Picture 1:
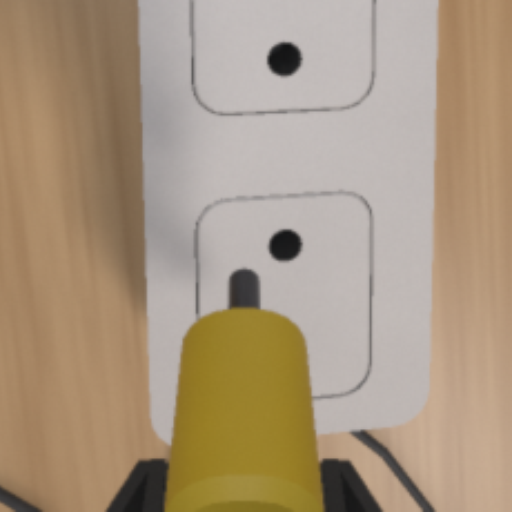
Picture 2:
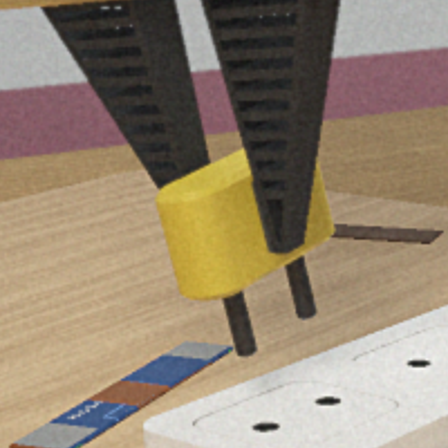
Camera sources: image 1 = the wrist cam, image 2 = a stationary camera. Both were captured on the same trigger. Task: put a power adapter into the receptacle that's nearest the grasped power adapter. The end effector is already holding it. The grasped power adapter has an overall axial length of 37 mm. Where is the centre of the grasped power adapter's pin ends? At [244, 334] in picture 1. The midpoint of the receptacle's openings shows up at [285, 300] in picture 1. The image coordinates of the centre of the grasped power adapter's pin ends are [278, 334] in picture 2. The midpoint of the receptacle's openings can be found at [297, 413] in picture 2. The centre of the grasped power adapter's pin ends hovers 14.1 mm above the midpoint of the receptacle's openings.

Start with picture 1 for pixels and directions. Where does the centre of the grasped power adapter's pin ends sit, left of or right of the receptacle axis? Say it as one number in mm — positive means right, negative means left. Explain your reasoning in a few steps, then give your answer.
Tip at [244, 334], receptacle at [285, 300]
Gap along the axis ≈ 14.1 mm
Pushed straight in, it lands at [233, 280]
Its miss has a component of 45.6 px left
Scale that way ≈ 6.17 px/mm
Offset = 45.6 / 6.17 = 7.4 mm
So: -7.4
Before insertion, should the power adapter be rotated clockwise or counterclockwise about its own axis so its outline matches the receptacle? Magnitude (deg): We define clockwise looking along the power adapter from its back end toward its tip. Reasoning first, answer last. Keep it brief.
Across its tip, its midline runs from [229, 334] to [258, 334]
Matched to the receptacle, that would run from [229, 334] to [258, 334]
So it's rolled about 0°
So: 0 degrees
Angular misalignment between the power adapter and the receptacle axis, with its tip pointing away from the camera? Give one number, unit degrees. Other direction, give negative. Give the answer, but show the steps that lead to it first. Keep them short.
Tip at [244, 334]
20 mm back along its center line: [244, 468]
If it were straight, that would be at [265, 442]
The difference has a component of 21.6 px away from the camera
At about 7.71 px/mm, that's 21.6 / 7.71 = 2.8 mm
Its back end leans asin(2.8 / 20) = 8° that way, so its tip points toward the camera
So: -8
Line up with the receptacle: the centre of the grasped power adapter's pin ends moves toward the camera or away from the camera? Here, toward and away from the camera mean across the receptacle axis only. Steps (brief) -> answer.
Picture 1: tip at [244, 334], receptacle at [285, 300]
Picture 2: tip at [278, 334], receptacle at [297, 413]
Let g be the gap along the axis, d the offset away from picture 1's camera, and s the offset to the right in picture 1
s ≈ -7.4 mm
In picture 1 it looks 2.4 mm out along the axis: 0.55 g + 0.84 d + 0.04 s = 2.4
In picture 2 it looks 16.2 mm out along the axis: 0.94 g - 0.29 d - 0.16 s = 16.2
Solving: g = 14.1 mm, d = -6.0 mm
So: away
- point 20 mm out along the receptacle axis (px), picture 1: [311, 384]
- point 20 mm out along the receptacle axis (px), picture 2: [295, 318]
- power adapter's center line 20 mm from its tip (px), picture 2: [255, 244]
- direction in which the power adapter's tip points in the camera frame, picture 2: [0.20, 0.94, 0.28]
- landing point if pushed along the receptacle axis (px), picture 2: [279, 400]
